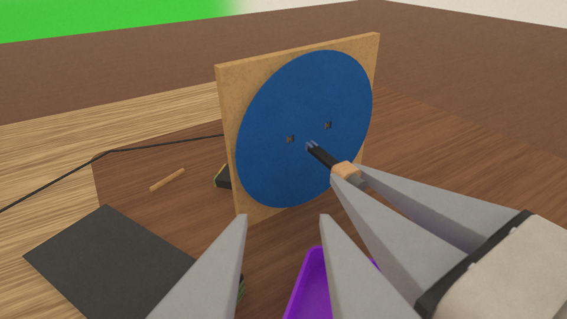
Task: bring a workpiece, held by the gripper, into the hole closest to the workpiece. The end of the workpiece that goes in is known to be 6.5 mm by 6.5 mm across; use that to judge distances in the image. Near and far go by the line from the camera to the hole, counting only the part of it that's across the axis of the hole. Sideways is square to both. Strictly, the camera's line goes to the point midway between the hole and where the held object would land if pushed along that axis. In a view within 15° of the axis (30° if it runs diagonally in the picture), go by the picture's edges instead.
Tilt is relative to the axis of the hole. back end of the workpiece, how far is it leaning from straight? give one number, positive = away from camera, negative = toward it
-2°

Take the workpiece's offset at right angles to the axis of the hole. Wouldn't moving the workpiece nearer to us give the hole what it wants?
No

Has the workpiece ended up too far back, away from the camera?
No

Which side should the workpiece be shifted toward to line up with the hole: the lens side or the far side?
the far side

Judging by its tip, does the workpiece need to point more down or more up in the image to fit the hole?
down

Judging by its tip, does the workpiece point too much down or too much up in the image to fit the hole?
up

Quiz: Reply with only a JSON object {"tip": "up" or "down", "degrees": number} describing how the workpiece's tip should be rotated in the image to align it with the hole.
{"tip": "down", "degrees": 3}

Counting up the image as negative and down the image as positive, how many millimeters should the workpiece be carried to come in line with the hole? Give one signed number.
+5 mm

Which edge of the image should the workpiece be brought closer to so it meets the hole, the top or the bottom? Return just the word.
bottom

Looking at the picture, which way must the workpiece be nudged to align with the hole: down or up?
Down
